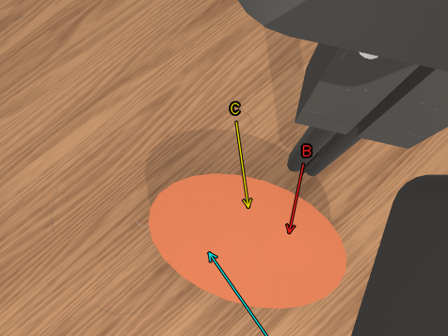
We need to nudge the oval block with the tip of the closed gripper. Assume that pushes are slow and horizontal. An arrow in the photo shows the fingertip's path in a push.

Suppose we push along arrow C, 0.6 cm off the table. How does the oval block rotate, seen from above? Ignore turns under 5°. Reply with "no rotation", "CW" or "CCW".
no rotation
